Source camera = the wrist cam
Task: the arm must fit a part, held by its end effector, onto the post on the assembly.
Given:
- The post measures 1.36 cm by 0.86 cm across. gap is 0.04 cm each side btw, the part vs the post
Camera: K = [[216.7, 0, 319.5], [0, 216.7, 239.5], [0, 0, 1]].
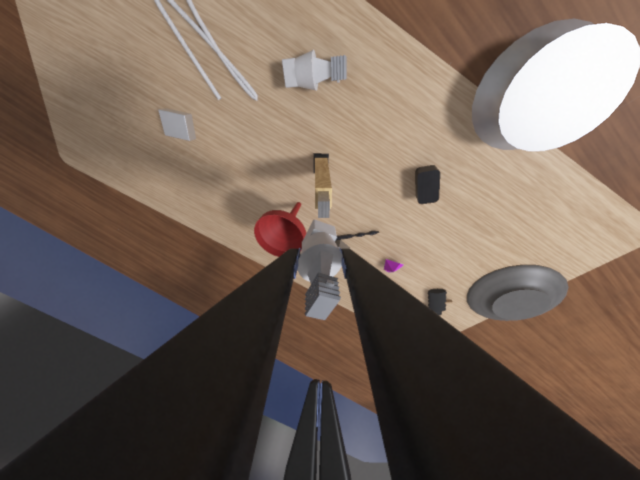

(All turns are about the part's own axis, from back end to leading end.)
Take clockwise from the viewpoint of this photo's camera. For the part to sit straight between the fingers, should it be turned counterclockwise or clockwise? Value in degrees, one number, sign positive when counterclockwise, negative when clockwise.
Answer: +24
